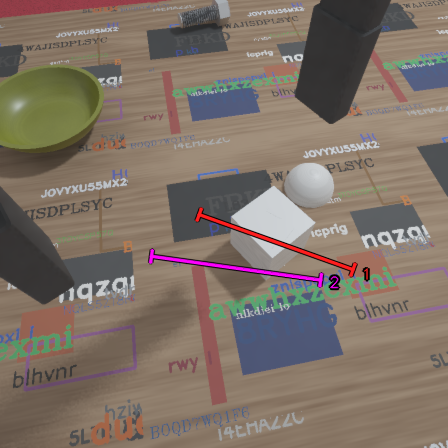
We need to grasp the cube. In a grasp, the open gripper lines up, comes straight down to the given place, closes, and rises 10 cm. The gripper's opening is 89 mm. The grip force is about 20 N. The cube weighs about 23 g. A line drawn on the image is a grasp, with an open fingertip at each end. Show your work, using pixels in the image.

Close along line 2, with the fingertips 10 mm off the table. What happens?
Open fingertips: (151, 256) and (320, 280)
Way in: clear.
The fingers overlap it by 20 mm from their tips.
They meet a corner or a slope.
That's too steep for friction to hold.
Answer: It slips out as the fingers close.
